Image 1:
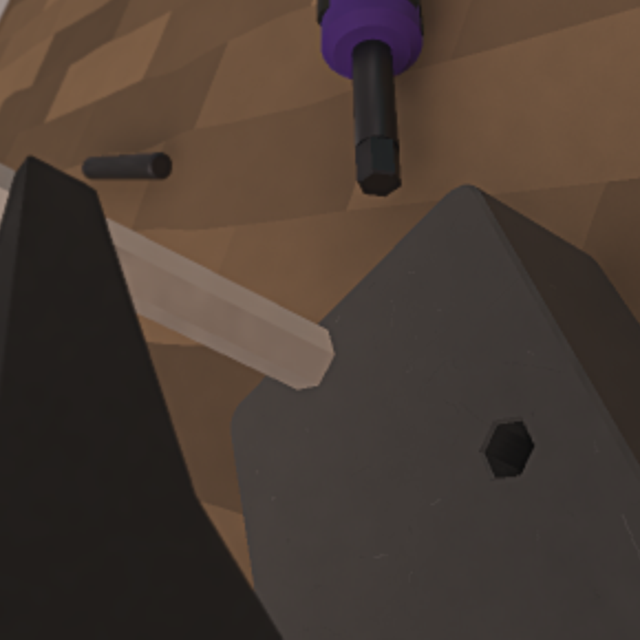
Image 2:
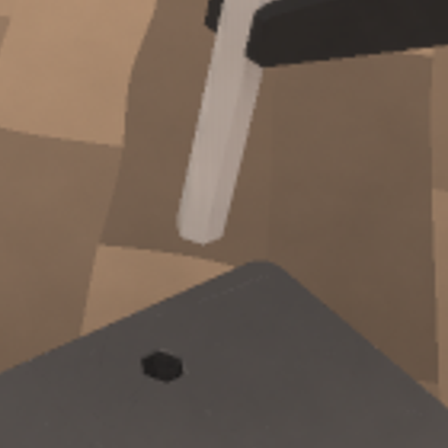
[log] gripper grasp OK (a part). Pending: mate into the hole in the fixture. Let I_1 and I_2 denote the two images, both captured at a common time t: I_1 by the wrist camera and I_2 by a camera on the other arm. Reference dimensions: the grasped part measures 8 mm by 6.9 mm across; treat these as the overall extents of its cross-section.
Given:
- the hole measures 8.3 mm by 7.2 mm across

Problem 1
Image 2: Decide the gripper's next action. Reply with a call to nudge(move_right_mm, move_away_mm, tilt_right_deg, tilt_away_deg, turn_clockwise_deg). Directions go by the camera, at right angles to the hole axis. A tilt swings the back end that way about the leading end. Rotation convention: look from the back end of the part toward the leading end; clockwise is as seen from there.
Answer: nudge(-0.8, 0.0, 0, 0, -1)
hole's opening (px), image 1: (506, 448)
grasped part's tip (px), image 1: (312, 359)
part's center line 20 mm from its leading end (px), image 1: (176, 292)
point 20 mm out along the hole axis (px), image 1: (391, 391)
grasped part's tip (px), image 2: (199, 228)
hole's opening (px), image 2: (163, 364)
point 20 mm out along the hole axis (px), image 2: (181, 283)
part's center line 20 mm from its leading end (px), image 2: (222, 128)
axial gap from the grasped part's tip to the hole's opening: 32 mm
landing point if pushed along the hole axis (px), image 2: (167, 365)
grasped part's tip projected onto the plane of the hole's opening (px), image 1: (504, 454)
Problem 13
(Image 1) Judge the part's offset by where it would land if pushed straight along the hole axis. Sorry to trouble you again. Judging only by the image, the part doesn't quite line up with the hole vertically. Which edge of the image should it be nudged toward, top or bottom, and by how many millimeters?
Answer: Top, 1 mm
